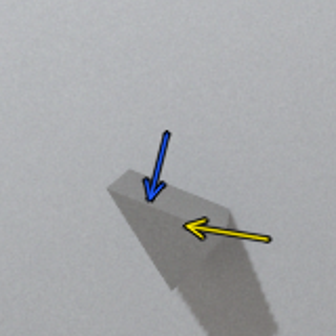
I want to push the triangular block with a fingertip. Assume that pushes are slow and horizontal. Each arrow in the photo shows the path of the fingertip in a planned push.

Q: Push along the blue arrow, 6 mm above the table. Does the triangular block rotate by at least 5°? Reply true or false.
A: true
